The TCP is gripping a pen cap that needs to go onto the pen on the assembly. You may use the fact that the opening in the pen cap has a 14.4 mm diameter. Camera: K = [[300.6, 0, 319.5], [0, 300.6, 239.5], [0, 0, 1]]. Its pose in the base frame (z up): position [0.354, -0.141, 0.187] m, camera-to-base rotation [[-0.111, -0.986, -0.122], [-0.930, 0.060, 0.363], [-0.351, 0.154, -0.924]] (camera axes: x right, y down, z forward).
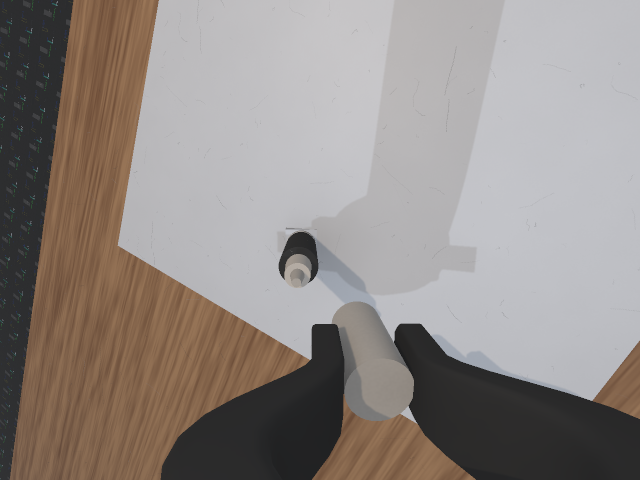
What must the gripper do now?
Shift the pen cap 20 mm left and 10 mm to the near side. Then slide it straight on.
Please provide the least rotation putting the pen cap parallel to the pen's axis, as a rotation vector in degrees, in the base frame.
[-1, 2, 1]
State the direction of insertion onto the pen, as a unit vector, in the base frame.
[0.05, 0.38, -0.92]
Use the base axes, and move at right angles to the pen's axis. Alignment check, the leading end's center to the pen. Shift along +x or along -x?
+x
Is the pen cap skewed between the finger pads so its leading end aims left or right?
left
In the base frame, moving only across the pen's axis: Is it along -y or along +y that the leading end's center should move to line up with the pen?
+y
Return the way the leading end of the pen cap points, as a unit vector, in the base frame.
[0.08, 0.39, -0.92]
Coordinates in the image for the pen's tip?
(296, 282)
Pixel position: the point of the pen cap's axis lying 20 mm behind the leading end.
(368, 358)
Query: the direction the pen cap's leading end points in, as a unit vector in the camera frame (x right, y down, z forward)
[-0.05, -0.20, 0.98]
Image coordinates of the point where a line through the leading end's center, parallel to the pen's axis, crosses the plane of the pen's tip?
(346, 298)
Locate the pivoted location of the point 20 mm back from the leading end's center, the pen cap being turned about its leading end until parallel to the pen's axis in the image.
(366, 356)
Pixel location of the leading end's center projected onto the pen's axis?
(293, 304)
